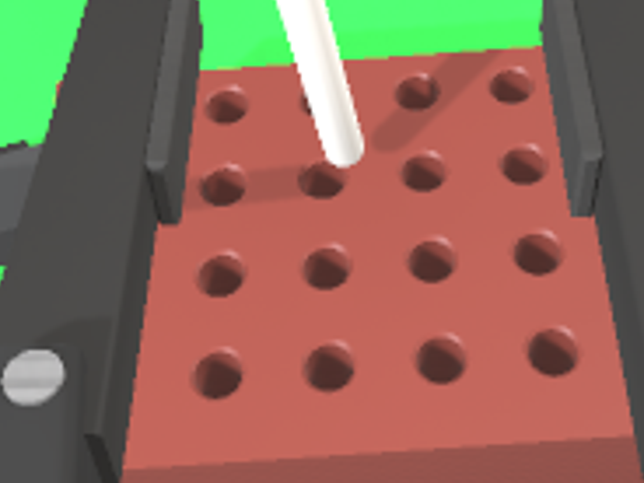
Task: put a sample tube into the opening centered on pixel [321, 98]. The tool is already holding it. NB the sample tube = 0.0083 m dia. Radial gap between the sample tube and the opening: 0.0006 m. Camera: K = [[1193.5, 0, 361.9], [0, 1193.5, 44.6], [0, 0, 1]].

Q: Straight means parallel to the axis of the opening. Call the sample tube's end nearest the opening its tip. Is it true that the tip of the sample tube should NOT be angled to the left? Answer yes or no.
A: no

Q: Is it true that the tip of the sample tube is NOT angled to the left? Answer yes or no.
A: yes

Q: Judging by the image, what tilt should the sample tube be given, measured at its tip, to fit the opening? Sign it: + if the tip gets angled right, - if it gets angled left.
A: -6°

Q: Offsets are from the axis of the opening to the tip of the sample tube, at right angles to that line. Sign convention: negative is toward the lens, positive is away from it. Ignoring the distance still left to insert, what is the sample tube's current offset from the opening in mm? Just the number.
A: -21.9

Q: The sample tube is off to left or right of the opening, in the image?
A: Right
